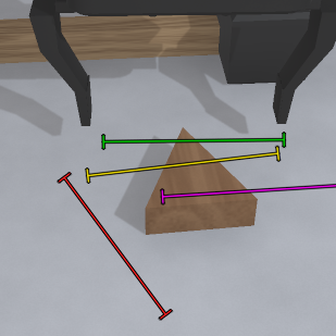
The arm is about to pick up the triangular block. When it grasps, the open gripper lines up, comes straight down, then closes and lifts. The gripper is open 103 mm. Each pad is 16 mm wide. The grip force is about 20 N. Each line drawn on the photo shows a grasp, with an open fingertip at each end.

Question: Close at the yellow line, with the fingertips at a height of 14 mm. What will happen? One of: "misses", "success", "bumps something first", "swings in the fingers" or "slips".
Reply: success
